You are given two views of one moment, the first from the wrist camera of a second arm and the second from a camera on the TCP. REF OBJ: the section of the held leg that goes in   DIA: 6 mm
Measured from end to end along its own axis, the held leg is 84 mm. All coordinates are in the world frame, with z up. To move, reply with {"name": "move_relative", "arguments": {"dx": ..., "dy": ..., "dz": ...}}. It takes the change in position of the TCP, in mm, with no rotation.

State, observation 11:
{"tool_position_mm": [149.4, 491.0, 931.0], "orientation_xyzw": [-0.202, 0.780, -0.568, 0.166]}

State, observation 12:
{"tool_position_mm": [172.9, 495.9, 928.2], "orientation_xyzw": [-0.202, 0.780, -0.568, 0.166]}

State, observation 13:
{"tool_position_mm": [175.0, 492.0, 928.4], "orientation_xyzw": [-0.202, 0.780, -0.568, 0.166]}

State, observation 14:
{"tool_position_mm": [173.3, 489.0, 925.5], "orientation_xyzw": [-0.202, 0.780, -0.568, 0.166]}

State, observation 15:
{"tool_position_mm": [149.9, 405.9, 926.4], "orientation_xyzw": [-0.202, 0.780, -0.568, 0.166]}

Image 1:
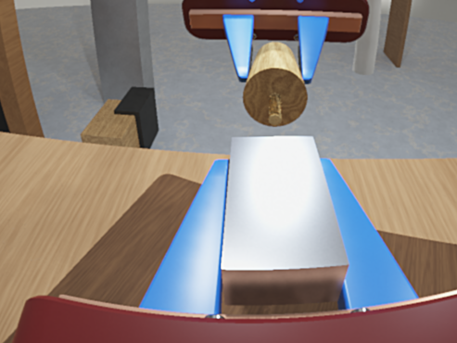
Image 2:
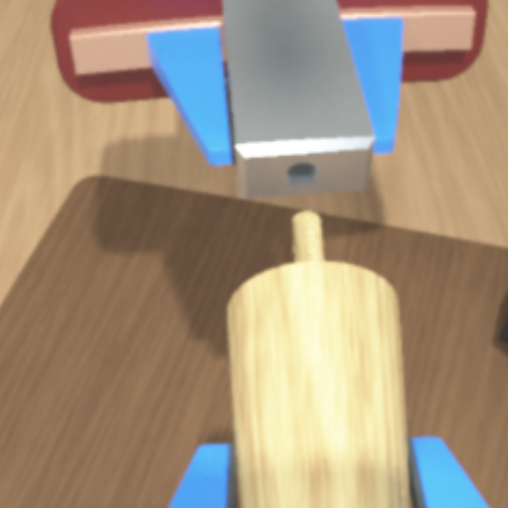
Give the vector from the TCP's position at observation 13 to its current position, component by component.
[-25.1, -86.1, -2.0]
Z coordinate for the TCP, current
926.4
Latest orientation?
[-0.202, 0.780, -0.568, 0.166]
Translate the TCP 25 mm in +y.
{"name": "move_relative", "arguments": {"dx": 0.0, "dy": 25.0, "dz": 0.0}}
